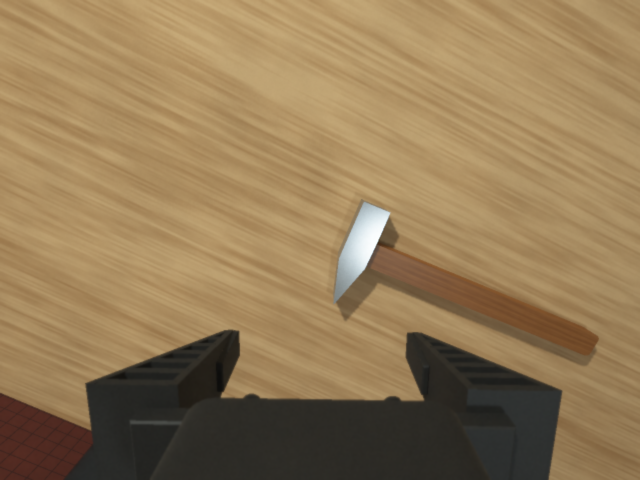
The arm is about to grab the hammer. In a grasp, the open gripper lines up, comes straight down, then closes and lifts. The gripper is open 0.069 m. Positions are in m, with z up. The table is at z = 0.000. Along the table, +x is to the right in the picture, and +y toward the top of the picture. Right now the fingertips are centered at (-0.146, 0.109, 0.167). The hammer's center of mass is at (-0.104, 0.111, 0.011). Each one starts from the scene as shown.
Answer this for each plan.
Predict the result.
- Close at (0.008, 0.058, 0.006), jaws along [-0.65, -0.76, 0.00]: It swings in the fingers, since they grip too far from its center of mass.
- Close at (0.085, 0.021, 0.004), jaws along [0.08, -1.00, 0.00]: It slips out as the fingers close.
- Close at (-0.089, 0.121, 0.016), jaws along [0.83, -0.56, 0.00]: A finger hits the hammer on the way in.
